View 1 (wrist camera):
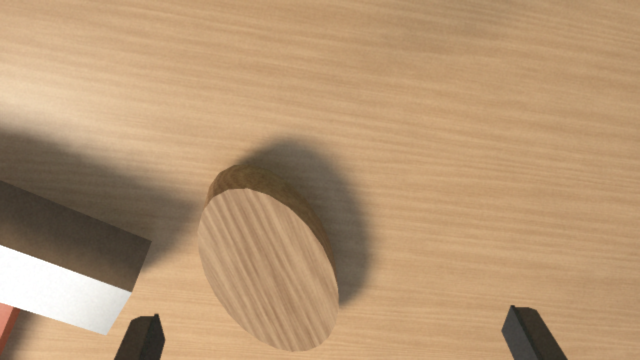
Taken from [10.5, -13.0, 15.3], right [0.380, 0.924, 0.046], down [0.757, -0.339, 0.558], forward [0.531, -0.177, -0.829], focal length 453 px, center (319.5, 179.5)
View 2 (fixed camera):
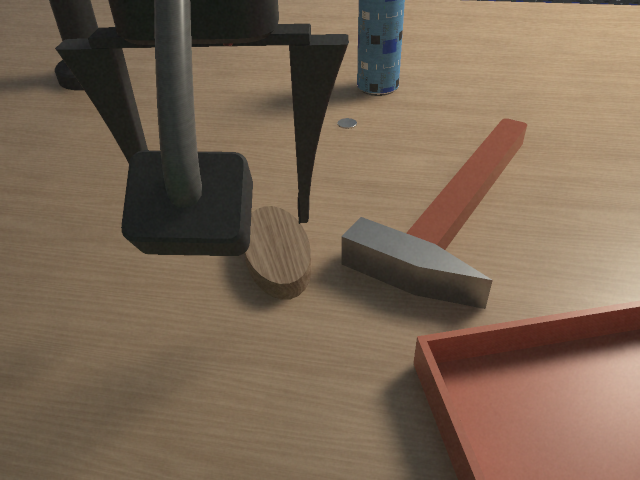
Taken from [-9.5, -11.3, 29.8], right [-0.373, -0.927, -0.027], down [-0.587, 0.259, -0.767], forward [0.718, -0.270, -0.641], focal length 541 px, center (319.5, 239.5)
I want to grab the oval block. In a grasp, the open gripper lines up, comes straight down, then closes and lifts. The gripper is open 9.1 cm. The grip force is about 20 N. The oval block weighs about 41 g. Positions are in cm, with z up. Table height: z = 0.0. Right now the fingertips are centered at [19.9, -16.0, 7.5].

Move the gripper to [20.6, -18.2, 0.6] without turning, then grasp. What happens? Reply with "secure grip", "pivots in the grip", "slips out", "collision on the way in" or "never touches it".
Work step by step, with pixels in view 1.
Open fingertips: [167, 211] and [391, 208]
Their height above the table: 0.6 cm
Way in: clear.
The fingers overlap it by 1.1 cm from their tips.
Width at the pads: 4.3 cm
Once gripped, the pads press on it about 20° from head-on.
Weight: about 41 g
Center of mass: [273, 267], 3.1 cm horizontally from the middle of where it's gripped
The pads can hold that.
Answer: secure grip

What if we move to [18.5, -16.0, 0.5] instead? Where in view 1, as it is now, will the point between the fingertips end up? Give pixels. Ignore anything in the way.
[310, 150]

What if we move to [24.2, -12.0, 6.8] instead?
[505, 348]

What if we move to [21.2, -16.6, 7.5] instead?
[333, 355]

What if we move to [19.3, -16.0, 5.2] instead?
[324, 248]

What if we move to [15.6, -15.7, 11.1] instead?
[270, 345]

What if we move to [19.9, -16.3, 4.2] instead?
[319, 243]
